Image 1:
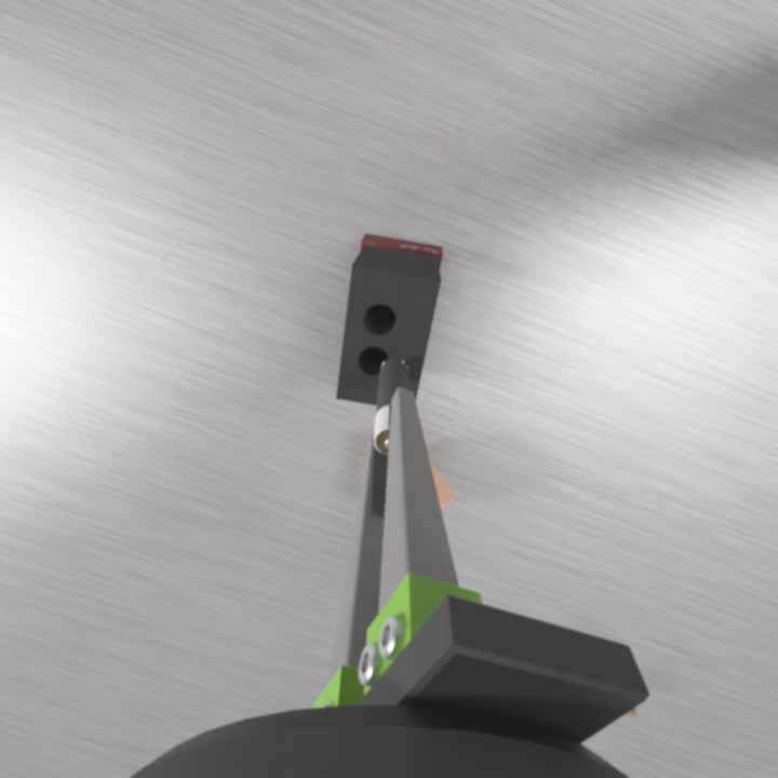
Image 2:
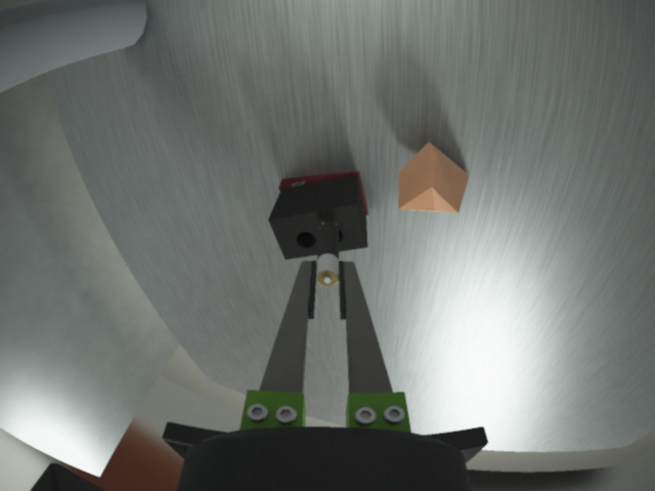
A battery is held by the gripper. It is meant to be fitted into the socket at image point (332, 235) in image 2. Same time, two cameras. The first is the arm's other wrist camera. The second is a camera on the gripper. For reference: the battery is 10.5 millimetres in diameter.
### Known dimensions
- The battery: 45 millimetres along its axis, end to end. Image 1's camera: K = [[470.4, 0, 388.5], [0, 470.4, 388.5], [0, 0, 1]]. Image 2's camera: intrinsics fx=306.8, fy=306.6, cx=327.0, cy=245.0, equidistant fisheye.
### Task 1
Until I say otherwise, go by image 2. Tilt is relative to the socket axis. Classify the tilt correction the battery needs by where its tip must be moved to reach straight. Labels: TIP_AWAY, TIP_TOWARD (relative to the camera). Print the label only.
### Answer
TIP_TOWARD
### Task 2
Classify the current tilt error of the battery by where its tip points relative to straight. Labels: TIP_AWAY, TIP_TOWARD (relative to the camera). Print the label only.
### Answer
TIP_AWAY
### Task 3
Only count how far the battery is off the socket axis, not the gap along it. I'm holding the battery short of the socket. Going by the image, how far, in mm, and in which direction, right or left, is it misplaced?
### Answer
2.4 mm, left
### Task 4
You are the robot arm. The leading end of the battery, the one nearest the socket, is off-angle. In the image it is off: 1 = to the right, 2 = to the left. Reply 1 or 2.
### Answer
2
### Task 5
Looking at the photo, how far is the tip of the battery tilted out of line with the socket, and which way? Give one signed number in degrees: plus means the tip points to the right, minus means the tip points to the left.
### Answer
-3°
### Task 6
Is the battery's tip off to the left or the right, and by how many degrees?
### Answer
The left, 3°
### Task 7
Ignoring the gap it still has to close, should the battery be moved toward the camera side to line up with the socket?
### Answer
No
